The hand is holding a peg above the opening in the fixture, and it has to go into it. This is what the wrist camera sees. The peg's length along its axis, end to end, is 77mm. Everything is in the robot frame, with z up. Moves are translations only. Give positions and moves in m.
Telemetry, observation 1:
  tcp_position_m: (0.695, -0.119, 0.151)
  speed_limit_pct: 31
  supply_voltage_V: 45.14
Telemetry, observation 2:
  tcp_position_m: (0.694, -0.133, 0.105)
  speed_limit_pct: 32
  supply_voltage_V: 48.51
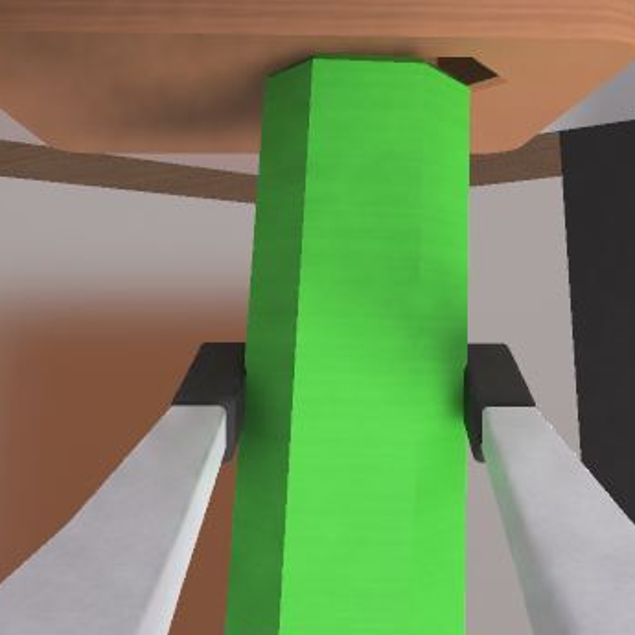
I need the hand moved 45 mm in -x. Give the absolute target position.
(0.649, -0.133, 0.105)

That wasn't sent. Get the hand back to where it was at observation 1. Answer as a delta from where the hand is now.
(0.001, 0.014, 0.046)

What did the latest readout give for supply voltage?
48.51 V
